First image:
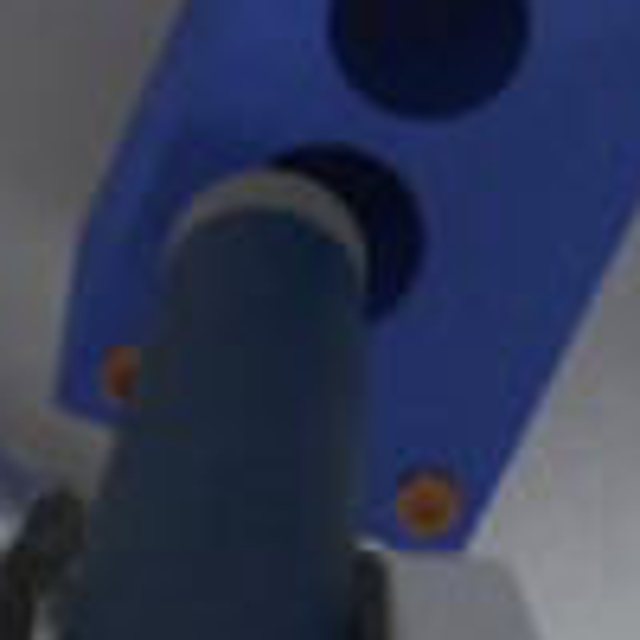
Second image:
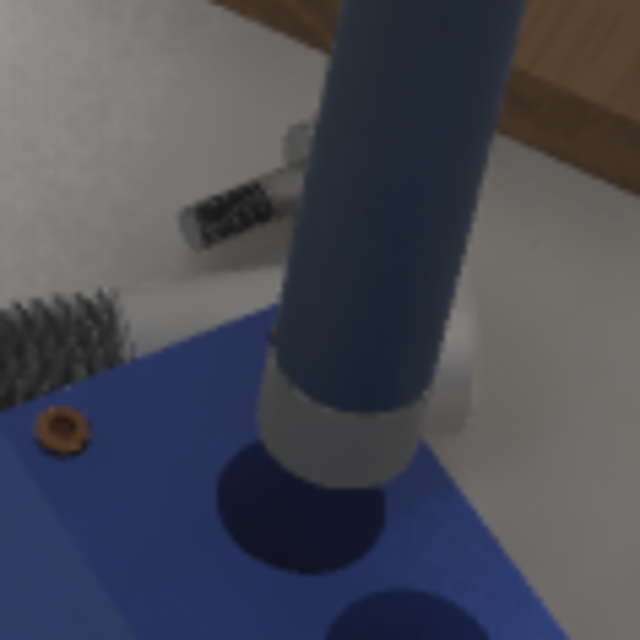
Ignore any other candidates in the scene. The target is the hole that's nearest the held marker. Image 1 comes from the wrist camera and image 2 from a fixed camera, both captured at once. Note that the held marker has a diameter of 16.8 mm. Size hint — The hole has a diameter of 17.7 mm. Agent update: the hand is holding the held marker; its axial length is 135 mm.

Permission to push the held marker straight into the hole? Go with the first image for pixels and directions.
No. Tilt the held marker's back end 3.7° right, pivoting on its leading end. Move the held marker 0.5 cm right. Then slide it straight in.
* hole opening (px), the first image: [324, 241]
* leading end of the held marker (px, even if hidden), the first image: [266, 264]
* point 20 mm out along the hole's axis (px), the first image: [335, 303]
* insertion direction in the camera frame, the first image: [0.00, -0.39, 0.92]
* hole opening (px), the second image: [300, 503]
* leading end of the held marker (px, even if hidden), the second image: [336, 430]
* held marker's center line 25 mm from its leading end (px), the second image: [370, 277]
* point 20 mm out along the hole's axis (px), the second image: [320, 392]
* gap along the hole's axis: 0.7 cm
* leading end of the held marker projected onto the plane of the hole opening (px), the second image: [328, 471]
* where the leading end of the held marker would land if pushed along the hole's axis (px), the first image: [264, 242]
